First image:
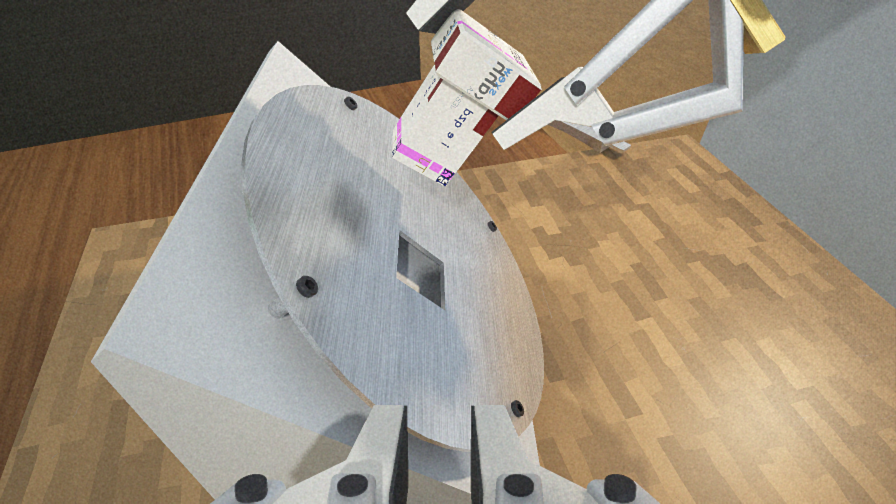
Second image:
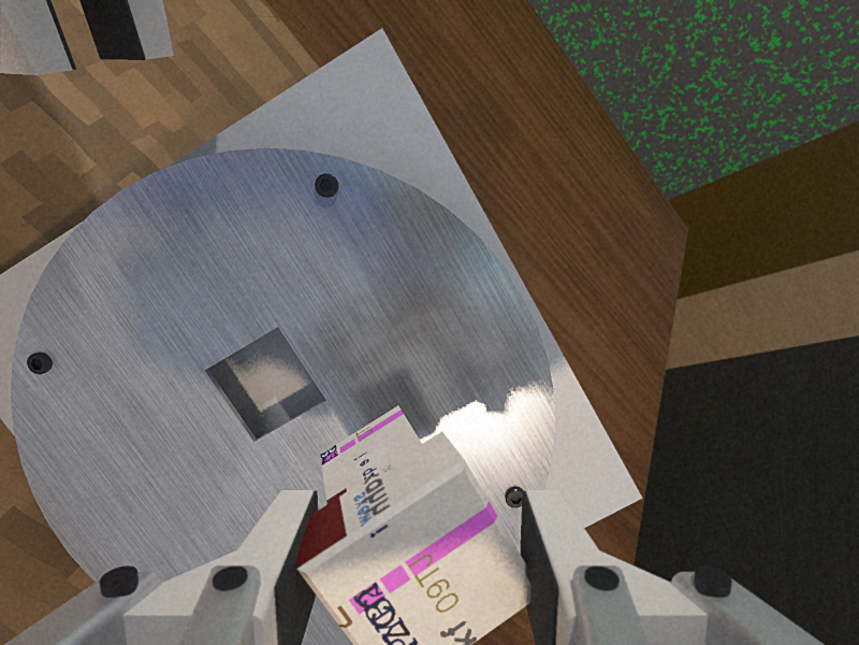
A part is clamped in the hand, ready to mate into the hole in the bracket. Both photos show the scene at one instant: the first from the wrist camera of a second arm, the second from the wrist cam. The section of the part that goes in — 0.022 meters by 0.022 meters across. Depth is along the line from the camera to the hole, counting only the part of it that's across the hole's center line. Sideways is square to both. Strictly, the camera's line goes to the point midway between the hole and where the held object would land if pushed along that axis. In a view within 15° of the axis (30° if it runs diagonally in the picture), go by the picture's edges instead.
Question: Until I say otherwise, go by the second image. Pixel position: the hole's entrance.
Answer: [265, 385]
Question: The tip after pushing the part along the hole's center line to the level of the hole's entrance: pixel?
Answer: [387, 433]
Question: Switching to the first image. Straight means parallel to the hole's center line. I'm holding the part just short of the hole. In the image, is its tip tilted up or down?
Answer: Down
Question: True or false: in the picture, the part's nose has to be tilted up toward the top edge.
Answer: True
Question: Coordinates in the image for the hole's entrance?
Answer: [422, 269]
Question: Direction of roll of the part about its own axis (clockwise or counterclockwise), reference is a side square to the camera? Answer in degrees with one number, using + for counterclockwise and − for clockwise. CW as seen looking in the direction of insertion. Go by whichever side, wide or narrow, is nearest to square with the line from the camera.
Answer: 17
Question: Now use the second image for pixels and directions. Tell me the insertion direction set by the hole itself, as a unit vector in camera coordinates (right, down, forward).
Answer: [0.00, -0.20, 0.98]
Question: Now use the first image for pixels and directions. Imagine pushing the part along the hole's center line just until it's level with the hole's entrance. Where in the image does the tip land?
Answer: [383, 186]
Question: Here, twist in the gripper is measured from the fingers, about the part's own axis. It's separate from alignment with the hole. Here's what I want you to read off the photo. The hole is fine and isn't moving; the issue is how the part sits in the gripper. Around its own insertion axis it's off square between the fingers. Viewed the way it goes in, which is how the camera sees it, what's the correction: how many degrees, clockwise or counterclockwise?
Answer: 29 degrees clockwise
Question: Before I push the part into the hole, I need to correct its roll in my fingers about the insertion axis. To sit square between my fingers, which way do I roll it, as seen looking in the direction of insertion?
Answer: Clockwise
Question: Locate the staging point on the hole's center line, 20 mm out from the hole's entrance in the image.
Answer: [463, 242]
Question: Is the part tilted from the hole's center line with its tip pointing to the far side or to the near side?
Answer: Far side
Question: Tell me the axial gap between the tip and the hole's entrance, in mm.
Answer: 19.2
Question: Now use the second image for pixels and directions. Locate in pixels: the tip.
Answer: [382, 464]
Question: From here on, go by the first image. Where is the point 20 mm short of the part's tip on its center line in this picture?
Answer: [448, 113]
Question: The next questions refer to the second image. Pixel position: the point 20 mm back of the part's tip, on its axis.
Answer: [397, 503]
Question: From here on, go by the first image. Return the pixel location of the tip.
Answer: [418, 157]
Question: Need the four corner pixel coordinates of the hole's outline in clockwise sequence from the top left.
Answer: [399, 229], [443, 262], [445, 310], [396, 277]
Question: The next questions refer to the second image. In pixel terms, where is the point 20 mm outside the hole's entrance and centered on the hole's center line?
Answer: [241, 411]
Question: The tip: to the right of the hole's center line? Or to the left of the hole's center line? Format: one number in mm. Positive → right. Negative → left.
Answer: 36.4
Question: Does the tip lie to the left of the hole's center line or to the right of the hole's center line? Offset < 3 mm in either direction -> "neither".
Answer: Right
